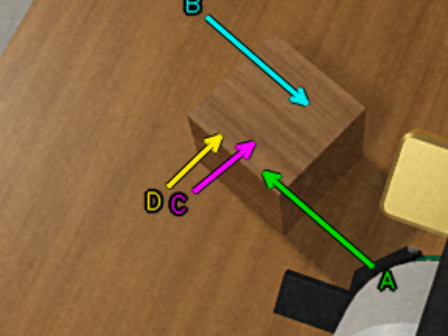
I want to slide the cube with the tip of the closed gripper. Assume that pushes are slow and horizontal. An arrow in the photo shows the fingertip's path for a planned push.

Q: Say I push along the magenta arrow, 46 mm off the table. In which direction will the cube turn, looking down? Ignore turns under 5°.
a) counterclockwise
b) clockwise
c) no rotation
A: c
